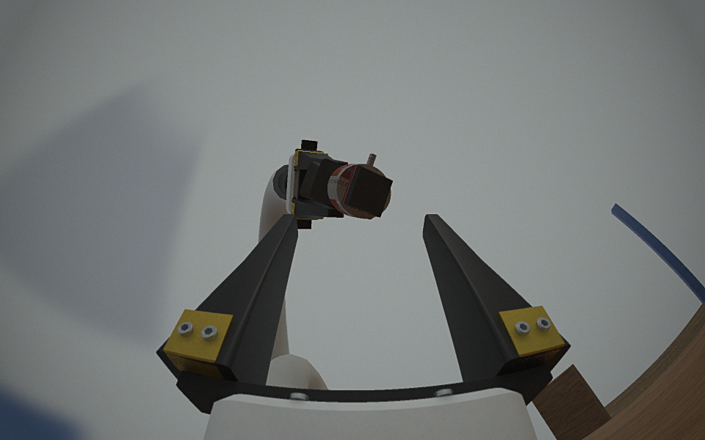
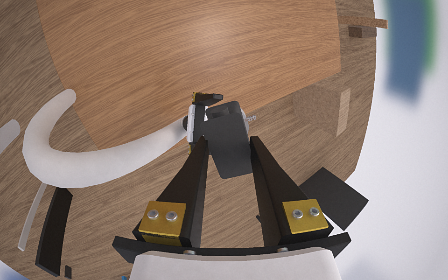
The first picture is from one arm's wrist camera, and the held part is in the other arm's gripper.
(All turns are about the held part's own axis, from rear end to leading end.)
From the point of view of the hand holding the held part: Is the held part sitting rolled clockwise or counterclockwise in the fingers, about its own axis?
Counterclockwise
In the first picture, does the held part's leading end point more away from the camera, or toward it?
Toward
